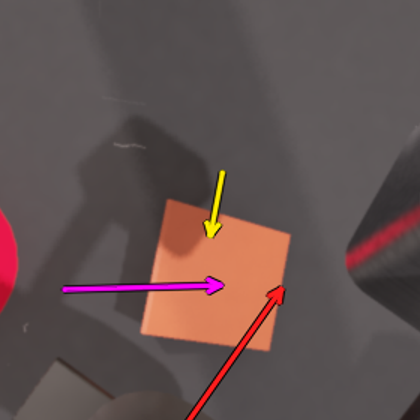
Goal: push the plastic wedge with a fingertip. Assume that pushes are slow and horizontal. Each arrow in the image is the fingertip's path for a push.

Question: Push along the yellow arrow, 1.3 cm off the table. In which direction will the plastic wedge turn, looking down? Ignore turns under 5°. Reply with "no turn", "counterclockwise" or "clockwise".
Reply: no turn
